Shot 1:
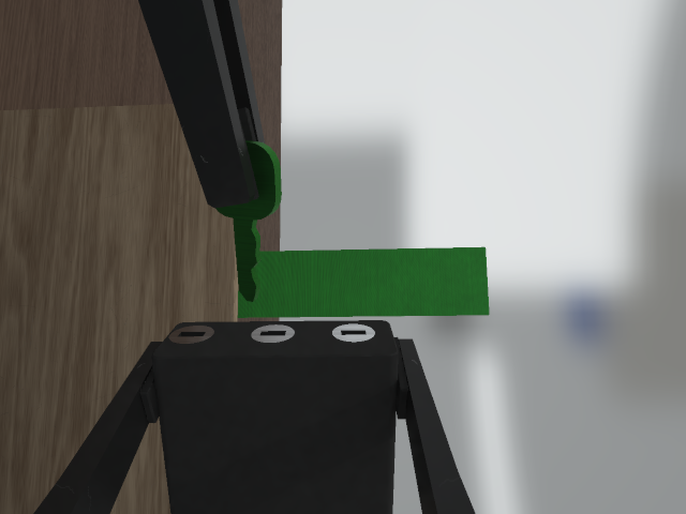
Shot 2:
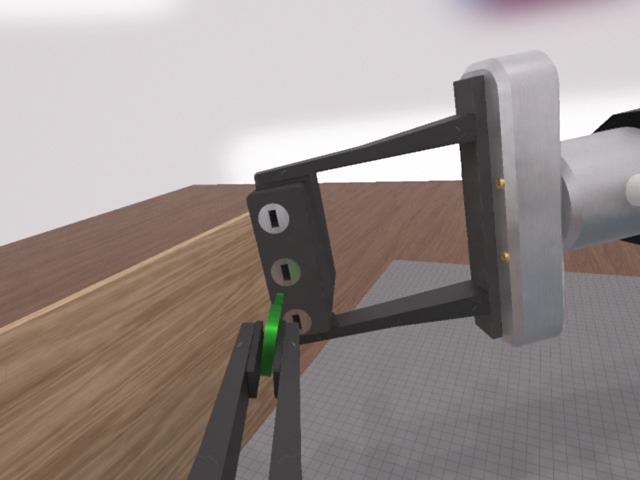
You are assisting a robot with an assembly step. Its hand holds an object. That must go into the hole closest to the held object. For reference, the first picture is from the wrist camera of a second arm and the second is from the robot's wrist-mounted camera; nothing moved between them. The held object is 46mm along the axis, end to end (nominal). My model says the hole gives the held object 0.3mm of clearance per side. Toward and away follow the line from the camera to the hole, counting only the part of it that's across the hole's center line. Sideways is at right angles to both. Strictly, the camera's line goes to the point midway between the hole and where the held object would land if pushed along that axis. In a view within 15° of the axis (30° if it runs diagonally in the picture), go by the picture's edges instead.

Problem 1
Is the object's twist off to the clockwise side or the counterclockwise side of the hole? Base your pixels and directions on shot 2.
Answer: clockwise

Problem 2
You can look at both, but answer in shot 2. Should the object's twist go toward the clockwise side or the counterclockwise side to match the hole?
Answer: counterclockwise

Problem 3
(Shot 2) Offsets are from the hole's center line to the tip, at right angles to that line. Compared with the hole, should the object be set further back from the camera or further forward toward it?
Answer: Further forward

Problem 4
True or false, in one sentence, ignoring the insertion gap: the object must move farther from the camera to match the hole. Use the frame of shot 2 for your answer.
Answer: False, it must not move farther from the camera.

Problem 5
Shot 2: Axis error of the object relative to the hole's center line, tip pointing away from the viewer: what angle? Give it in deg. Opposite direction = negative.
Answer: 3

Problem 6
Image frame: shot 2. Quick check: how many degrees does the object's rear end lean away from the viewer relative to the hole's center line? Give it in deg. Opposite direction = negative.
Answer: -3

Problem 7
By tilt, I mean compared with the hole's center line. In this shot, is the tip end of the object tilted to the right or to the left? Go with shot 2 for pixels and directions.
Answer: It's tilted to the left.

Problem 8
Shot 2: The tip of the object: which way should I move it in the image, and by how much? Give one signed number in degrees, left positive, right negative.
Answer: -4°

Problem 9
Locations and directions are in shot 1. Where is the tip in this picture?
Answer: [252, 299]

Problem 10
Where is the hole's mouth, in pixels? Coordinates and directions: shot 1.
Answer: [273, 333]

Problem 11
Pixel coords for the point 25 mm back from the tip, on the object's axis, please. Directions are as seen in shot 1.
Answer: [246, 218]

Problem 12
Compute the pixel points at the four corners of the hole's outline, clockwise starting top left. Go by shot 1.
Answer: [261, 331], [286, 331], [285, 335], [259, 335]

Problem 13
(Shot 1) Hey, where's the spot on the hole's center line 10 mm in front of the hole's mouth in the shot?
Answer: [271, 302]

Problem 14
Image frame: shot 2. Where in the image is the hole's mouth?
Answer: [285, 272]

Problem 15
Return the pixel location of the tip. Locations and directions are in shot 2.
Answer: [280, 295]

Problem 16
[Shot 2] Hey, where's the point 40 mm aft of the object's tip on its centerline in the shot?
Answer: [269, 346]

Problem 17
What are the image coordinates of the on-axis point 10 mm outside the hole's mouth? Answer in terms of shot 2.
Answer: [282, 281]

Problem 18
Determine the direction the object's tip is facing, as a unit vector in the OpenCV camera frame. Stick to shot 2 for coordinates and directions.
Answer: [-0.01, -0.28, 0.96]

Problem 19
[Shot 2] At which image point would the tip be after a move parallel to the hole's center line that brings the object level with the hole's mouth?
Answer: [283, 286]

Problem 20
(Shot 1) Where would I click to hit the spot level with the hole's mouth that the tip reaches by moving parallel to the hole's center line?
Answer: [253, 330]

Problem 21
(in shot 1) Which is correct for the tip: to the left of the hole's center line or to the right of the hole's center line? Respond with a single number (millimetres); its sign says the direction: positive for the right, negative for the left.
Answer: -5.7
